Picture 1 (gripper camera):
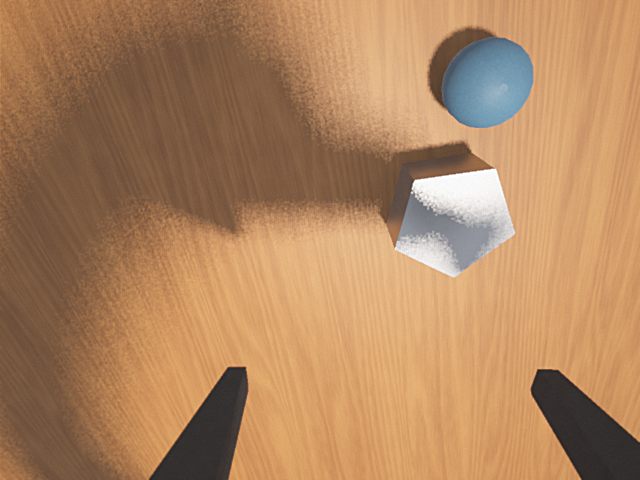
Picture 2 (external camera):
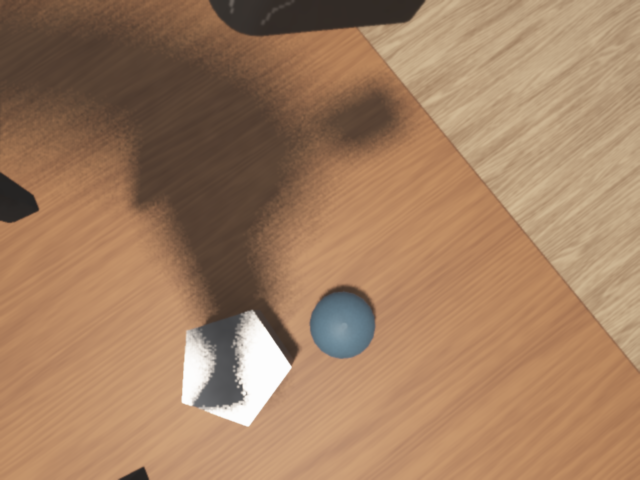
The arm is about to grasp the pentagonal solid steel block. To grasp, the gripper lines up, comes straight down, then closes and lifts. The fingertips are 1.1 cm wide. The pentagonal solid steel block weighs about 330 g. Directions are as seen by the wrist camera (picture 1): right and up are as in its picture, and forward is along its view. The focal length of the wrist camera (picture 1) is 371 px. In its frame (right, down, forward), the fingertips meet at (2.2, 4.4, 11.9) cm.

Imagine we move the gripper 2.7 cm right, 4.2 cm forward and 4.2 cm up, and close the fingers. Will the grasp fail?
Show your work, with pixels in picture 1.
Open fingertips: (327, 245) and (539, 246)
Their height above the table: 2.3 cm
Way in: clear.
The fingers overlap it by 0.3 cm from their tips.
Width at the pads: 4.4 cm
Once gripped, the pads press on it about 20° from head-on.
Weight: about 330 g
Center of mass: (445, 212), 1.1 cm horizontally from the middle of where it's gripped
The pads can hold that.
Answer: No.
